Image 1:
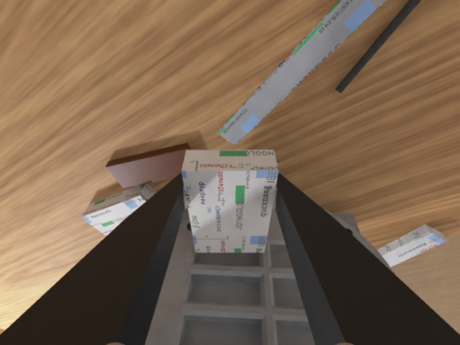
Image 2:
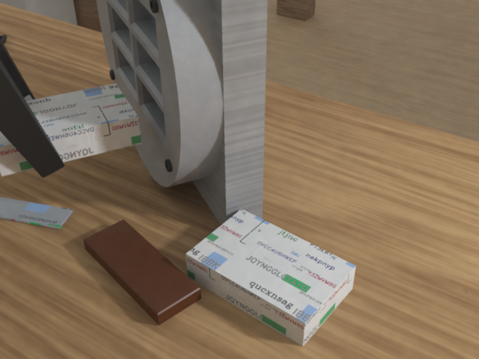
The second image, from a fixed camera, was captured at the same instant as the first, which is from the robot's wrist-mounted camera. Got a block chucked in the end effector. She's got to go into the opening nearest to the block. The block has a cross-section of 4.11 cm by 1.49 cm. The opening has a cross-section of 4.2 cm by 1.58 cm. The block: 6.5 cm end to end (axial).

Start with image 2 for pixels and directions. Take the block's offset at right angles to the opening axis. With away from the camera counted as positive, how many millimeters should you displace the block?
-1.6 mm

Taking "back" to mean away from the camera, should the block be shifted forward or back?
forward

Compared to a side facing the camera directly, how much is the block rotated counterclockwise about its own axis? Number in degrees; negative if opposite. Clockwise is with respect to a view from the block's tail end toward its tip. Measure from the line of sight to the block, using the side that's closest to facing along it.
-27.2

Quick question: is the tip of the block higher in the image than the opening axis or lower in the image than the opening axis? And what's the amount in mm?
1.0 mm higher

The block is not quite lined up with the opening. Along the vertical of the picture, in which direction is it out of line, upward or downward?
Upward

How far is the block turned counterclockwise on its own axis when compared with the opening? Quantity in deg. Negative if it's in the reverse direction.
2.8
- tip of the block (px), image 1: [230, 241]
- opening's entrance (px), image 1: [227, 251]
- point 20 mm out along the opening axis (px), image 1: [226, 233]
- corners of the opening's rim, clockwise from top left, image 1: [196, 239], [259, 242], [260, 264], [193, 261]
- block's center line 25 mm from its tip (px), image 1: [230, 216]
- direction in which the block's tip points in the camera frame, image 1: [0.00, 0.75, 0.66]
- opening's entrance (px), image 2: [150, 109]
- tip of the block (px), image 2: [128, 112]
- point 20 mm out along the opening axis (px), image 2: [112, 117]
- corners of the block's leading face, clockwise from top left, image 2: [116, 83], [138, 116], [141, 143], [119, 108]
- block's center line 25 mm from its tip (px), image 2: [78, 123]
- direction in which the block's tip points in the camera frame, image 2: [0.91, -0.25, 0.33]
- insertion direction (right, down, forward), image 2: [0.91, -0.25, 0.33]
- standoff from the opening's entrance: 11.1 mm
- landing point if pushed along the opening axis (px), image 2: [149, 107]
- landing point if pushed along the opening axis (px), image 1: [230, 251]

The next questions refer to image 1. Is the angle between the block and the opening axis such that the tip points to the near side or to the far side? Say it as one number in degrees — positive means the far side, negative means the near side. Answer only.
0.0
